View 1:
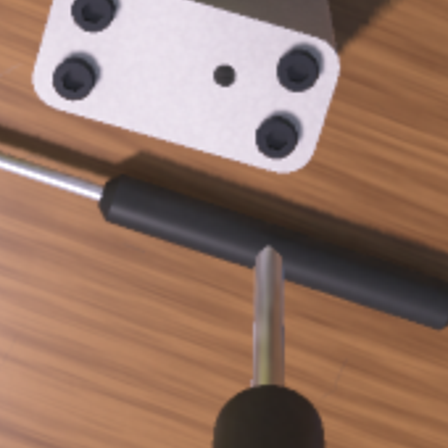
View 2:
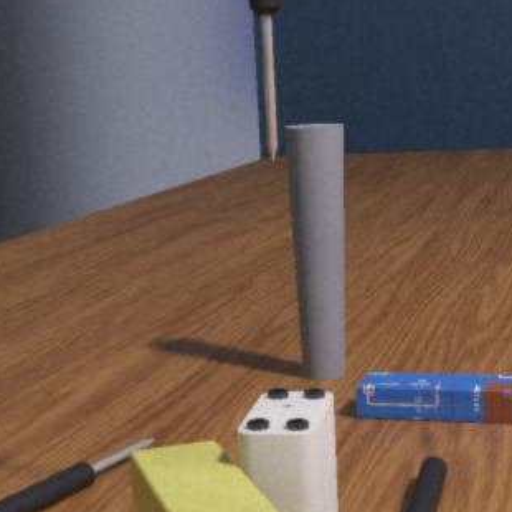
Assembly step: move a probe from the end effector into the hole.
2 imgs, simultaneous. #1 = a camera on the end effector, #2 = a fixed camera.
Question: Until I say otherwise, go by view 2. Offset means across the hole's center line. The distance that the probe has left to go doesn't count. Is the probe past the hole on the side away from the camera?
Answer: Yes
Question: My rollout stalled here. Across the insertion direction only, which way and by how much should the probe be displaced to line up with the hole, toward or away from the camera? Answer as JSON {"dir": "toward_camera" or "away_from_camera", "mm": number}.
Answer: {"dir": "toward_camera", "mm": 6}
